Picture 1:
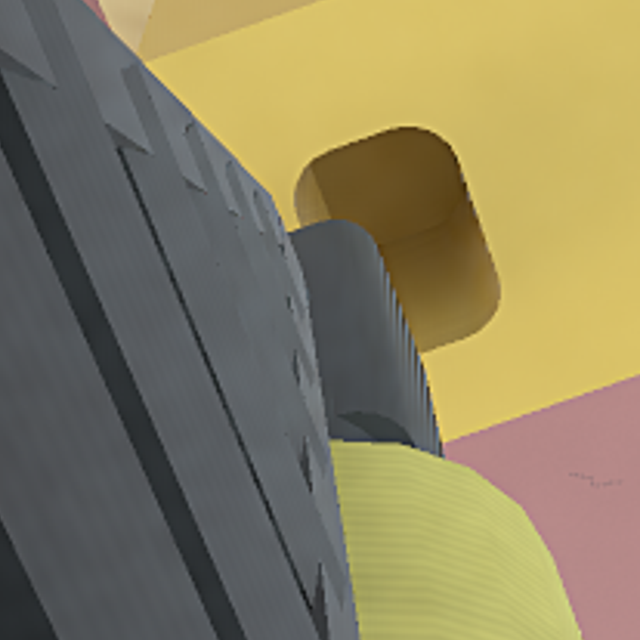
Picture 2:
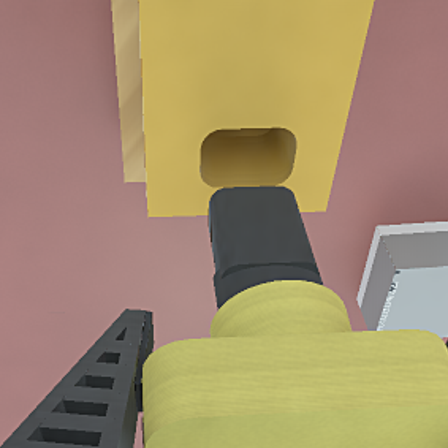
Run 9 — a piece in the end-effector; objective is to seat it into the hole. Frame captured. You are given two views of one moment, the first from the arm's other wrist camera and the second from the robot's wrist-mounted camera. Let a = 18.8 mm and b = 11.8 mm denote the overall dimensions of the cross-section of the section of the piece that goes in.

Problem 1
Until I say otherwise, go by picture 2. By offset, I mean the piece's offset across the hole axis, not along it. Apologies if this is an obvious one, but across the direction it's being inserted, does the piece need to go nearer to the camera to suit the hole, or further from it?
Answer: nearer
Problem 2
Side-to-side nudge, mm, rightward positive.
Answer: 2.0 mm
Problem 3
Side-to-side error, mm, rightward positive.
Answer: -2.0 mm
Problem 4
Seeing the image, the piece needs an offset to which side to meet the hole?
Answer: The right
